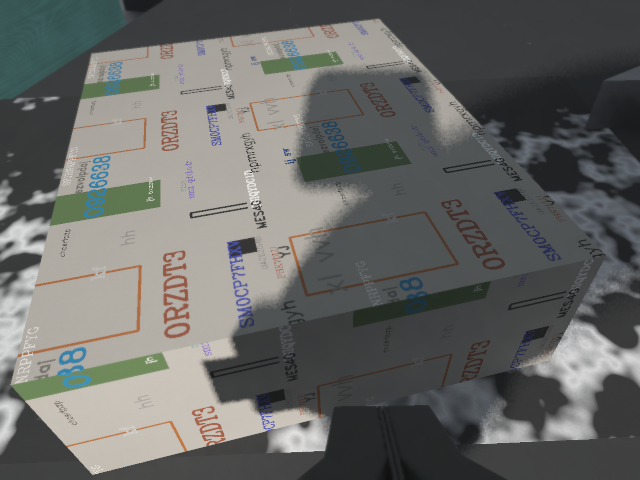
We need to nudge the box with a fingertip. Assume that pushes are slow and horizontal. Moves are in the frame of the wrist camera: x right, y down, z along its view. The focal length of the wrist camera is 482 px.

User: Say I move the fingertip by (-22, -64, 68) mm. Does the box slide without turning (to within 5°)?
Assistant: Yes.
